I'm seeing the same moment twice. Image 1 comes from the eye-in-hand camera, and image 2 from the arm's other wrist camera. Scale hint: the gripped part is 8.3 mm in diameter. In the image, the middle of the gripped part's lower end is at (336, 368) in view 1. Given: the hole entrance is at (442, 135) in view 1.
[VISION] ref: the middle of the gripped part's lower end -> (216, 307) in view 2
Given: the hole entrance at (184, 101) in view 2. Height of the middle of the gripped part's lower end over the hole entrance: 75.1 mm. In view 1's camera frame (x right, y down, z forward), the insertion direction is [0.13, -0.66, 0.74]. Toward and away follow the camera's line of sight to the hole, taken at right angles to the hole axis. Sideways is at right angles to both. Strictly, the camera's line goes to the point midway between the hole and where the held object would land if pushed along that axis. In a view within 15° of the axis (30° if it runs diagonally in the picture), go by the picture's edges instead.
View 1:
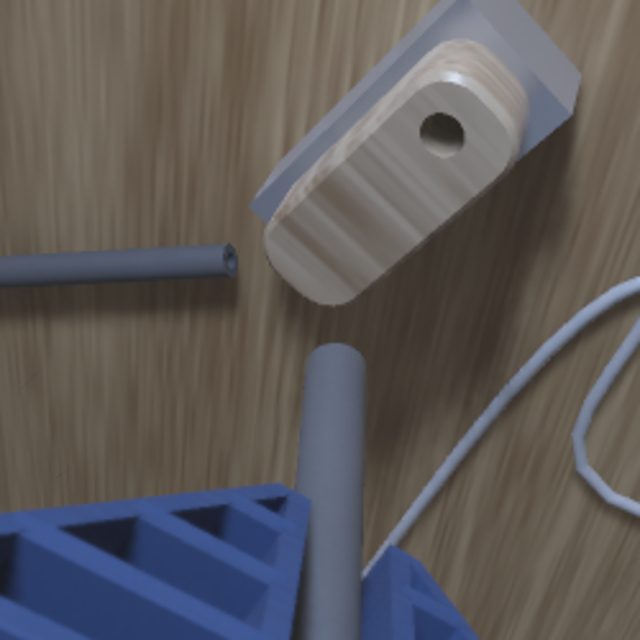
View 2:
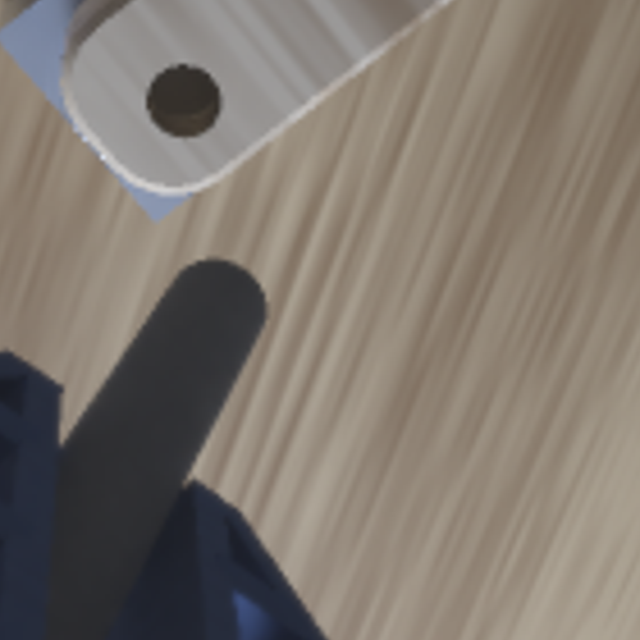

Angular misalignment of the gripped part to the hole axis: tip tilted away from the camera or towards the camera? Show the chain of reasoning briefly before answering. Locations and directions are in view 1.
If it were straight, the gripped part would be seen about 40° from end-on
It's seen about 34° from end-on
Its rear end leans 40 - 34 = 6° towards the camera, so its tip points away from the camera
Answer: Away
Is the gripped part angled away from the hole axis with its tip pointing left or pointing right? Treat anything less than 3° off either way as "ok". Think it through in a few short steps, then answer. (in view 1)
Tip at (336, 368)
30 mm back along its center line: (328, 511)
If it were straight, that would be at (270, 514)
The difference has a component of 51.0 px right
At about 8.54 px/mm, that's 51.0 / 8.54 = 6.0 mm
Its rear end leans asin(6.0 / 30) = 12° that way, so its tip points left
Answer: Left
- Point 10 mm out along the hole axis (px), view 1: (431, 158)
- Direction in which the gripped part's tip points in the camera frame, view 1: [-0.11, -0.65, 0.75]
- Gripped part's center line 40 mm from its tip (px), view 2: (95, 512)
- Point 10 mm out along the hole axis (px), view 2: (186, 122)
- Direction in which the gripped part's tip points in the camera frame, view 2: [0.08, -0.35, 0.93]
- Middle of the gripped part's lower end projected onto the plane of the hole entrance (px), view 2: (188, 97)
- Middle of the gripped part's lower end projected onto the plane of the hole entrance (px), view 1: (440, 137)
